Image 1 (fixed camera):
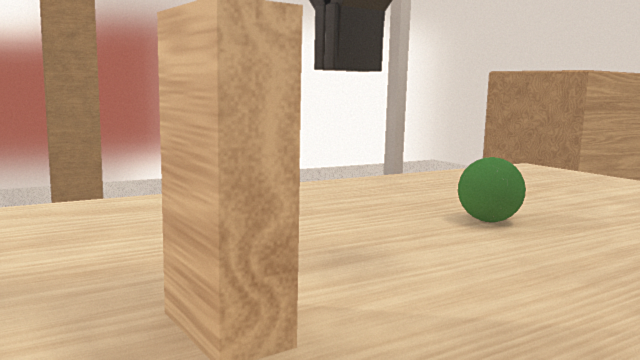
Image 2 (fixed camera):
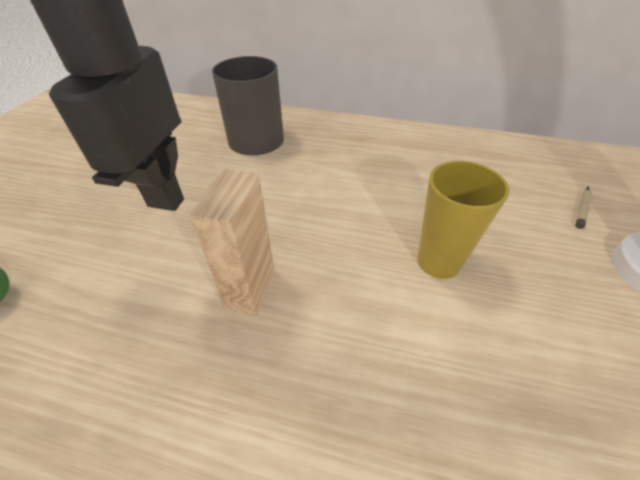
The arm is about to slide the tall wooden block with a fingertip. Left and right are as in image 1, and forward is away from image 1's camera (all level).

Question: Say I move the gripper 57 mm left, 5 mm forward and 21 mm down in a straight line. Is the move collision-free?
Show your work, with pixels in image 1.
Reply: Path of the gripper's tip: (348, 71) to (221, 116)
Height above the table: 107 mm to 85 mm
After 41 mm, a finger hits the tall wooden block at (235, 39).
Answer: No
